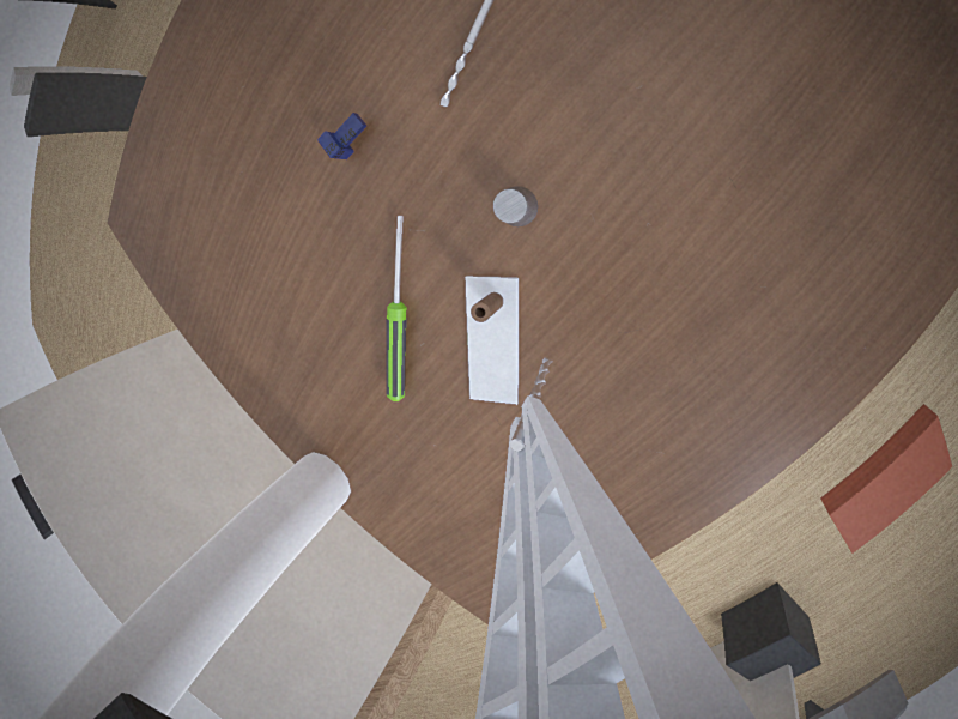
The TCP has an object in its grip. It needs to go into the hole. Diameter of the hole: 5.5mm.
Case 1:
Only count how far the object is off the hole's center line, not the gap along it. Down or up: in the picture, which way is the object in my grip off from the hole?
down
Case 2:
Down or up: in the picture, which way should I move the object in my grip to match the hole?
up
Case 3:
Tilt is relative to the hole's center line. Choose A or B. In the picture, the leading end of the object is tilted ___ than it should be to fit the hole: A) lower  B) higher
B
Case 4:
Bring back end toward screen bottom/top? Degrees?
Toward screen top, 2°
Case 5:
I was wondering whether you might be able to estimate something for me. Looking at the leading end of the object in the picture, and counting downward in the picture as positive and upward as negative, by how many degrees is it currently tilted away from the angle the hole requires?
-2°
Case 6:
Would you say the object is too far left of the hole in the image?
No
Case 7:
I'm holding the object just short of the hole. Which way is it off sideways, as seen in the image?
Right.
